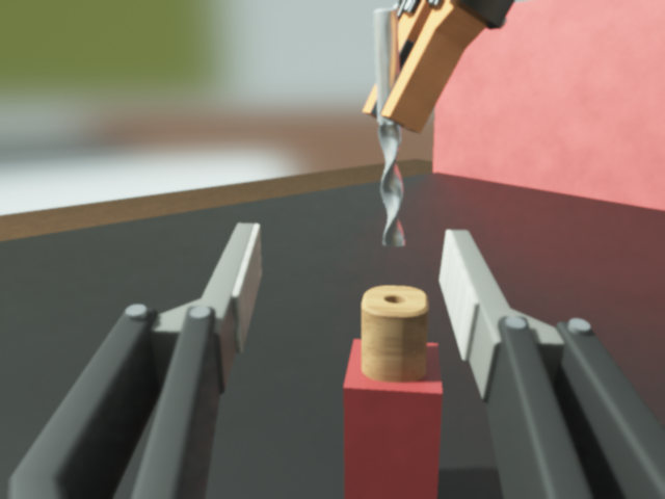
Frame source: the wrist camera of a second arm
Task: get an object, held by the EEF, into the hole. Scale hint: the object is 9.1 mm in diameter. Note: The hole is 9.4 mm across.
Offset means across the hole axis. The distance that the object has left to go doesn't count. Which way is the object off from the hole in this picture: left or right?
left
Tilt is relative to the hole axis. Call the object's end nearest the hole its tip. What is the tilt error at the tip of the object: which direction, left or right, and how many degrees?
Right, 3°
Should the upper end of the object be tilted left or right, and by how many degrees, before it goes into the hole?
Right, 3 degrees
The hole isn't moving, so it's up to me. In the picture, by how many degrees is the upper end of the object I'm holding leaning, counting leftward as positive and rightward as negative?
3°
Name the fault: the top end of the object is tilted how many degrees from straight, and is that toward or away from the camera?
2 degrees toward the camera
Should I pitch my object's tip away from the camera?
No.
